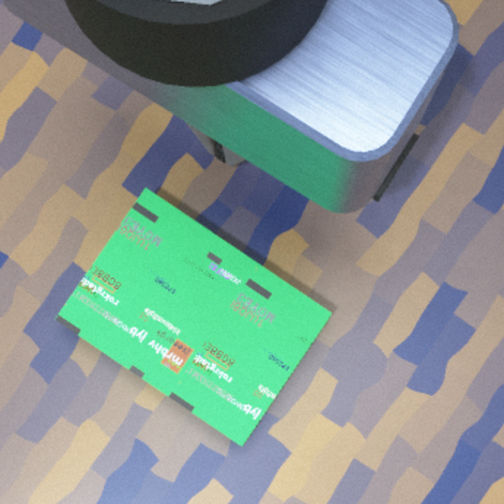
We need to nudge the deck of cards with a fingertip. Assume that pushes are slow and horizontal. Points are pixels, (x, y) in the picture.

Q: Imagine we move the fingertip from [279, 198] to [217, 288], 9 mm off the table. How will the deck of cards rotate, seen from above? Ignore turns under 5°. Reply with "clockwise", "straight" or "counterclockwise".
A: straight
